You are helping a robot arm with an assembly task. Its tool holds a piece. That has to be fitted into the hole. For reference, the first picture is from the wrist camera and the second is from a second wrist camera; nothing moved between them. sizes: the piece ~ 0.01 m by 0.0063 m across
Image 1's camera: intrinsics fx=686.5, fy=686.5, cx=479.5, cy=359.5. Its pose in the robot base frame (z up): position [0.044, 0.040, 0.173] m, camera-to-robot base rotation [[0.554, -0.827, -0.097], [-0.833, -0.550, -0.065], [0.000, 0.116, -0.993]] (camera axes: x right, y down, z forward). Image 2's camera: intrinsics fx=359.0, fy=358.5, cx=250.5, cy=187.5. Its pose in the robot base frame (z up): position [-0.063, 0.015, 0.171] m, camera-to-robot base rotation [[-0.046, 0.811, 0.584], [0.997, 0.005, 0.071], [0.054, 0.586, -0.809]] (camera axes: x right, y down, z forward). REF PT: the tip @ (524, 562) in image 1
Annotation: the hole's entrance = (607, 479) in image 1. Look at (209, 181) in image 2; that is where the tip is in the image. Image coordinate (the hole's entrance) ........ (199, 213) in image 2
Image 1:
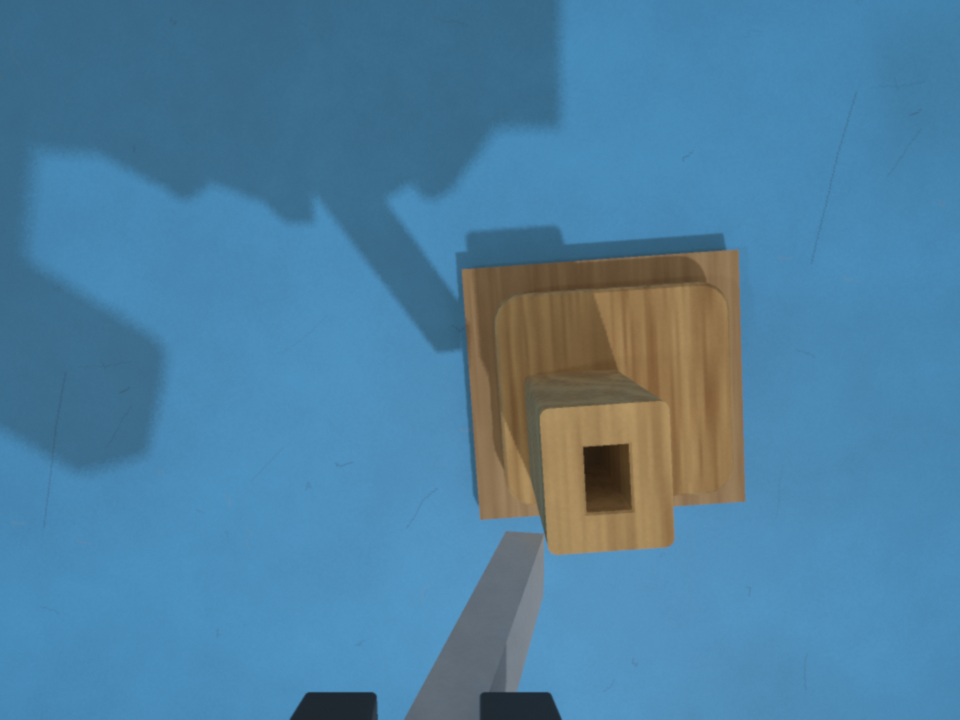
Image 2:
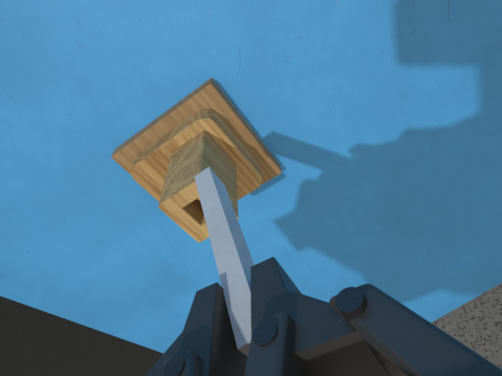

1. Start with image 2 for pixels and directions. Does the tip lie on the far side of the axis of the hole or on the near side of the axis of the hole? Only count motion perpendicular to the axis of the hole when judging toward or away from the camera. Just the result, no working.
Near side
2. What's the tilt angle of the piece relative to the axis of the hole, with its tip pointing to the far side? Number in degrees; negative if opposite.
4
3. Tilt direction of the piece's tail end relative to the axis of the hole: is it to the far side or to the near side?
Near side
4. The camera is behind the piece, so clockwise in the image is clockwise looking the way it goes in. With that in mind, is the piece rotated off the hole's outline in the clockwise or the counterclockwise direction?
It's rotated off in the clockwise direction.
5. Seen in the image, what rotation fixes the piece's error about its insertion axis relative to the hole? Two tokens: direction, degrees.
anticlockwise 4
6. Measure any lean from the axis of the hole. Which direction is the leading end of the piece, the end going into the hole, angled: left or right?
left
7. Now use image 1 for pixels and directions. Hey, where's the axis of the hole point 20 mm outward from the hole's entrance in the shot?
(634, 520)
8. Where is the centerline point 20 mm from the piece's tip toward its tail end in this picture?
(505, 612)
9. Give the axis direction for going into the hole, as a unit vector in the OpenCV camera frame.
[0.00, -0.12, 0.99]
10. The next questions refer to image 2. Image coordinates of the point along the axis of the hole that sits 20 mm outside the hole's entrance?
(195, 249)
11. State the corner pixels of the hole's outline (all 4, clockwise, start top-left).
(182, 208), (197, 199), (215, 217), (201, 226)
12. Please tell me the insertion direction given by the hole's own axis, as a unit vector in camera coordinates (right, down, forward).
[-0.05, -0.59, 0.81]
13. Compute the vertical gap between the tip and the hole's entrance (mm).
4
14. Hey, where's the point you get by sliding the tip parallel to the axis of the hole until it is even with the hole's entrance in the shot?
(210, 174)
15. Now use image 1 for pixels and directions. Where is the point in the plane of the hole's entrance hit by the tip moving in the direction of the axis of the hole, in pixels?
(523, 552)
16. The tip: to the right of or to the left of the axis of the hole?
Left
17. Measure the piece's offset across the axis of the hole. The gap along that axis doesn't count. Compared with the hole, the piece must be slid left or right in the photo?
Right
